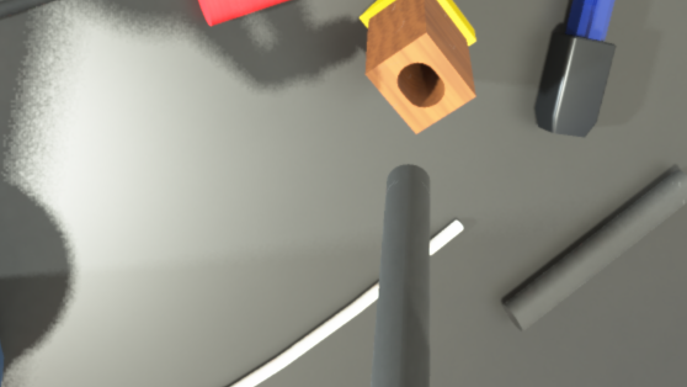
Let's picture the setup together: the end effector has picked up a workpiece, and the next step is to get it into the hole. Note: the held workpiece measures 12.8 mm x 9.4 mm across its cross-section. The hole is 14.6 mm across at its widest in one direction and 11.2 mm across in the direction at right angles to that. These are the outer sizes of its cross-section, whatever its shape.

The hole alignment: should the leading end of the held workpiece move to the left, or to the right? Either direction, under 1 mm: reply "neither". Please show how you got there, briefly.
Tip at x=408, y=189, hole at x=421, y=85
Gap along the axis ≈ 56.4 mm
Pushed straight in, it lands at x=405, y=68
Its miss has a component of 14.6 px to the left
Scale that way ≈ 3.67 px/mm
Offset = 14.6 / 3.67 = 4.0 mm
Answer: right
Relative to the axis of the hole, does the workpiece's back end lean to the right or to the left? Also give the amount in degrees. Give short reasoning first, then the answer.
Tip at x=408, y=189
50 mm back along its center line: x=401, y=354
If it were straight, that would be at x=412, y=360
The difference has a component of 10.0 px to the left
At about 5.92 px/mm, that's 10.0 / 5.92 = 1.7 mm
Its back end leans asin(1.7 / 50) = 2° that way, so its tip points to the right
Answer: left, 2°
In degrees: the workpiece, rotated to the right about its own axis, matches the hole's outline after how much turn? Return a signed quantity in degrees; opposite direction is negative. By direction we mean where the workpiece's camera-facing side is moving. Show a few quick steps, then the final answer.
Across its tip, its midline runs from x=386, y=188 to x=430, y=189
Matched to the hole, that would run from x=391, y=199 to x=426, y=178
So it's rolled about 37° to the right
Answer: -37
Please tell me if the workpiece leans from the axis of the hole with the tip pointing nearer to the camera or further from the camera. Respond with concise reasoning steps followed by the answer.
Tip at x=408, y=189
50 mm back along its center line: x=401, y=354
If it were straight, that would be at x=412, y=360
The difference has a component of 6.0 px nearer to the camera
At about 4.12 px/mm, that's 6.0 / 4.12 = 1.5 mm
Its back end leans asin(1.5 / 50) = 2° that way, so its tip points further from the camera
Answer: further
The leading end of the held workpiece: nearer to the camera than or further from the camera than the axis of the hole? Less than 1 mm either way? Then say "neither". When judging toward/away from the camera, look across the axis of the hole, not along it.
nearer
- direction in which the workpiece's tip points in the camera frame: [0.04, -0.57, 0.82]
